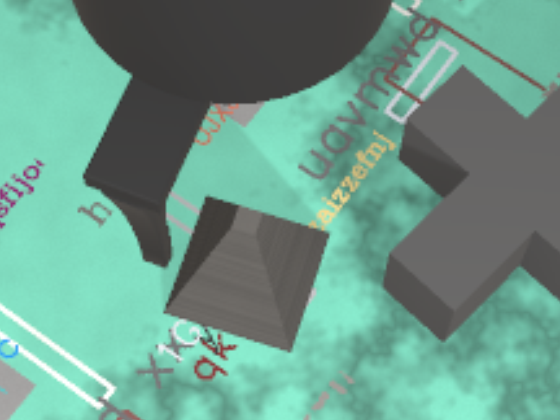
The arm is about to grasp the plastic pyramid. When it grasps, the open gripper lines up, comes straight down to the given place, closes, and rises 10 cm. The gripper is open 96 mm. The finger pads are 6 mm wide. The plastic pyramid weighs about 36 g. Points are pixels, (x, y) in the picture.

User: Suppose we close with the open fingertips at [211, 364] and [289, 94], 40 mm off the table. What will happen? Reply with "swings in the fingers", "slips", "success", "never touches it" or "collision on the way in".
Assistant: success
